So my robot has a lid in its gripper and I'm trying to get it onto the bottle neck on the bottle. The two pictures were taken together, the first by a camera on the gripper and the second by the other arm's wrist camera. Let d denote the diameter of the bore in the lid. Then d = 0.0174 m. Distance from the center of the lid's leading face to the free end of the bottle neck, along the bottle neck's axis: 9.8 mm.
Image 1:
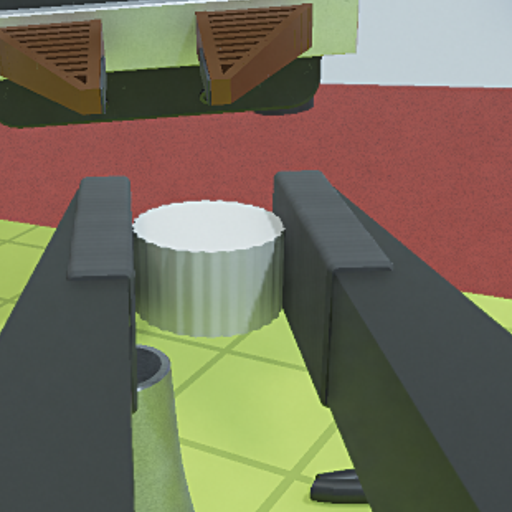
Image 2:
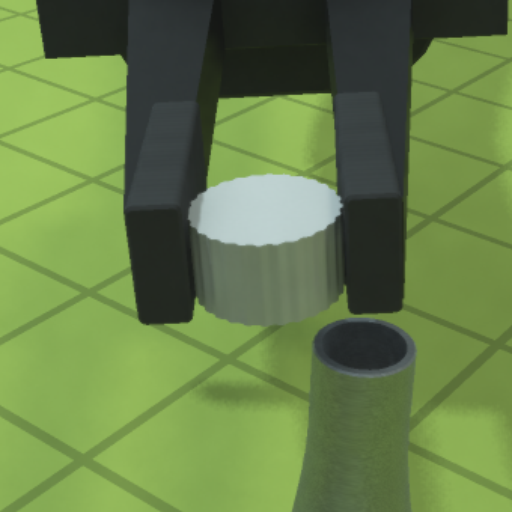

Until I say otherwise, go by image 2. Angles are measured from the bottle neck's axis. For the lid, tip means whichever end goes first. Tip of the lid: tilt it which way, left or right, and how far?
5° to the left
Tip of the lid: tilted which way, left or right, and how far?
5° to the right
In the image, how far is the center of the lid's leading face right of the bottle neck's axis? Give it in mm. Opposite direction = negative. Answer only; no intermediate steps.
-14.9
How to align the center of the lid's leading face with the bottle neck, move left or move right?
Right
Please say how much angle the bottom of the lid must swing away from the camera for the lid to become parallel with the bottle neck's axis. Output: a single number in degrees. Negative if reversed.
0
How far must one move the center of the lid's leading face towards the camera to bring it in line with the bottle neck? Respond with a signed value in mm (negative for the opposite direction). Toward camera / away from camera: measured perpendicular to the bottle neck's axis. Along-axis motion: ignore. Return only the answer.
+0.3
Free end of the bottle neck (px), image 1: [120, 366]
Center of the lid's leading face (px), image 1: [207, 304]
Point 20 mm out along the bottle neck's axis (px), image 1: [104, 251]
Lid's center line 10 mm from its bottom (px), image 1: [208, 244]
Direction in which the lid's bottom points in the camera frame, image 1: [0.02, 0.94, 0.34]
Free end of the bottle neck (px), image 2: [364, 344]
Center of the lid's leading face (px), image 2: [270, 285]
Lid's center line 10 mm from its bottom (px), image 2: [265, 226]
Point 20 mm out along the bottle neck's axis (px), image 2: [372, 231]
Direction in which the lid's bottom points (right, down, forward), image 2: [0.05, 0.89, 0.46]
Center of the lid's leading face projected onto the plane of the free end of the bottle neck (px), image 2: [268, 338]
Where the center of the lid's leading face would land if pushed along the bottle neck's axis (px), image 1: [213, 359]
